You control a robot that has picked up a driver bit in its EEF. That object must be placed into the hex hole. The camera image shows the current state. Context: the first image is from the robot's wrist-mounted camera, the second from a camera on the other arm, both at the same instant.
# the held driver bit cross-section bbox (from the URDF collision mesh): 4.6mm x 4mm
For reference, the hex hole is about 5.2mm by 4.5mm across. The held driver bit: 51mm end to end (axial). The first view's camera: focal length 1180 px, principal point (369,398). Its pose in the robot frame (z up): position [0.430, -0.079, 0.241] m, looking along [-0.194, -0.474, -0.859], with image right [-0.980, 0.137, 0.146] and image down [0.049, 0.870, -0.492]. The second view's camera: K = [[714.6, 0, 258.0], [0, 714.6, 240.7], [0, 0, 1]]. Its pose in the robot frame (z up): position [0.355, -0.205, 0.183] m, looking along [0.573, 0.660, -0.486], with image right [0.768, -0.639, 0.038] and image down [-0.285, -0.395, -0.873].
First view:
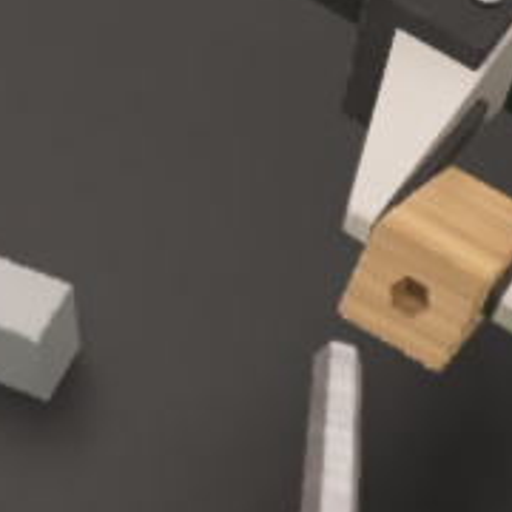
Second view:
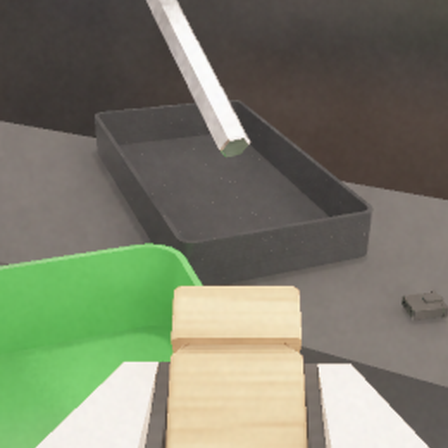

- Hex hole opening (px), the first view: (409,297)
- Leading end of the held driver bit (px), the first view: (338,359)
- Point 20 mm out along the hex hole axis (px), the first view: (341,365)
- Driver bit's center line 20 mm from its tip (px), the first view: (331,487)
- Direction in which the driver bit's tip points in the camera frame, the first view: [0.00, -0.54, 0.84]
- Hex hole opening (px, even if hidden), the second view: (236,311)
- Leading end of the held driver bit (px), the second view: (235,147)
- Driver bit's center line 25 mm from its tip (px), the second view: (173,24)
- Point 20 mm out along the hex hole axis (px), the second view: (236,178)
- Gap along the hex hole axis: 23.4 mm
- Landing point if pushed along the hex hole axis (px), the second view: (235,302)
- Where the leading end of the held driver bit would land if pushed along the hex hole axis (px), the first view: (418,280)
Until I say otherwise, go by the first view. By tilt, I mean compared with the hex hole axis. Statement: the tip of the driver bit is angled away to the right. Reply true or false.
false
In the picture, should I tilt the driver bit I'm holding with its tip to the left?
No
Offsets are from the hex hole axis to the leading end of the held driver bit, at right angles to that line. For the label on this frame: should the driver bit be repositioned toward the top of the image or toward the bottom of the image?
Bottom
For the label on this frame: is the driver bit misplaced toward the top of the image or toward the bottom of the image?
Top
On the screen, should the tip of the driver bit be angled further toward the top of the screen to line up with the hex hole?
No
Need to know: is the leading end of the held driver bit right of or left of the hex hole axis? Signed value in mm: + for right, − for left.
+1.1
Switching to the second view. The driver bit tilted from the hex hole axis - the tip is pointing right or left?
Right
